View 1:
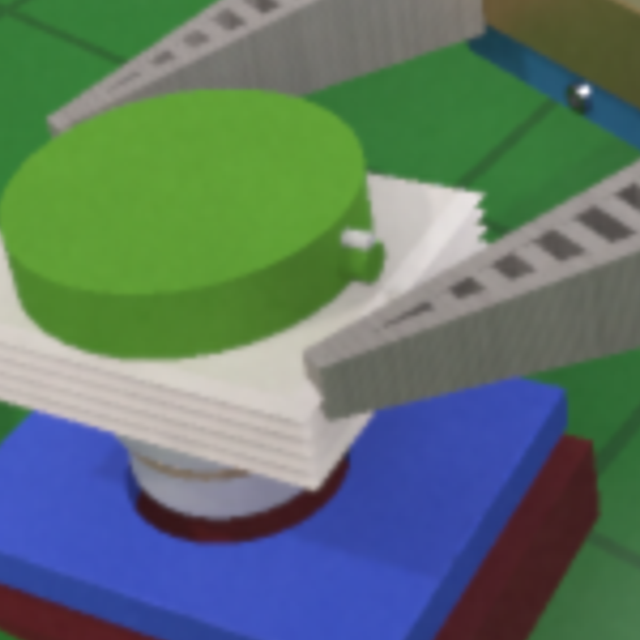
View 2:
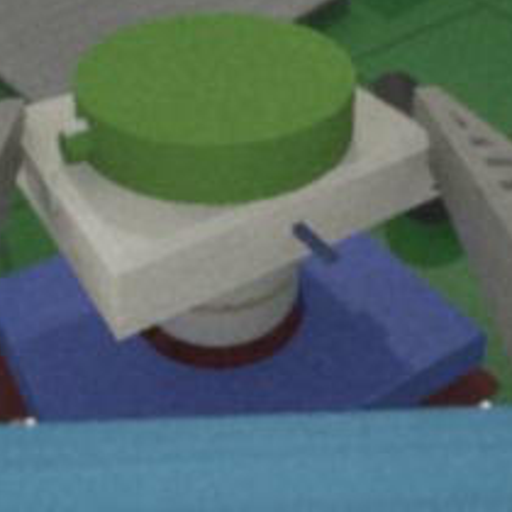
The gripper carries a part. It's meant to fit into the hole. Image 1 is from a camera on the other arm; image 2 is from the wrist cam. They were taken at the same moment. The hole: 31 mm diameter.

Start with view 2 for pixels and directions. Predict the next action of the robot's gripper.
It's lined up and straight, so slide it straight in.

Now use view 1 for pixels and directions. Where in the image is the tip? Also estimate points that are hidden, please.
(234, 449)

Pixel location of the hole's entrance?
(237, 463)

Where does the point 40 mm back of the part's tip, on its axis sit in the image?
(183, 203)

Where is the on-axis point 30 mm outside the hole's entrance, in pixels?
(200, 286)

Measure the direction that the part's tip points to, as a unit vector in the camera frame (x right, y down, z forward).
[0.16, 0.83, 0.54]

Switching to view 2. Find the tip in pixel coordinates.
(218, 287)

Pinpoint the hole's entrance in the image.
(218, 299)

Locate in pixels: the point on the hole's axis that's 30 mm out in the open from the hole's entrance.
(215, 152)

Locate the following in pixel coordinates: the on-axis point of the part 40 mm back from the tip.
(214, 84)

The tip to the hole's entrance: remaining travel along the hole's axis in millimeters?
2.6 mm

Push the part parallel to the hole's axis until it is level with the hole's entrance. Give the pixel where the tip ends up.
(218, 299)

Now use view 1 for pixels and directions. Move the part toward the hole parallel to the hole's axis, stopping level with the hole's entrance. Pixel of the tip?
(237, 463)
